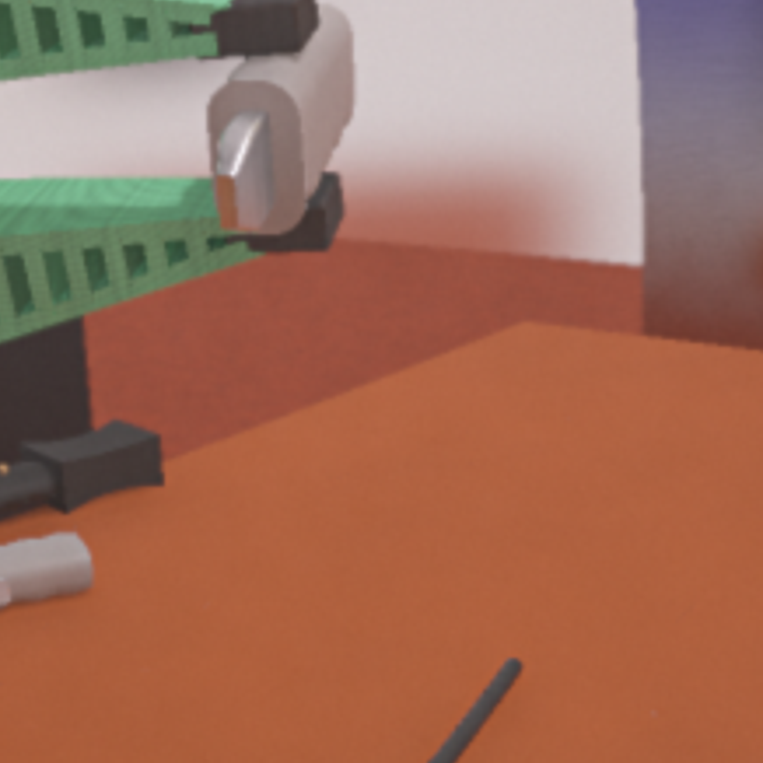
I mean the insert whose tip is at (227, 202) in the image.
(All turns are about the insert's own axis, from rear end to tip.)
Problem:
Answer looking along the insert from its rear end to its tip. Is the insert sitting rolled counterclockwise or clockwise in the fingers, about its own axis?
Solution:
Counterclockwise
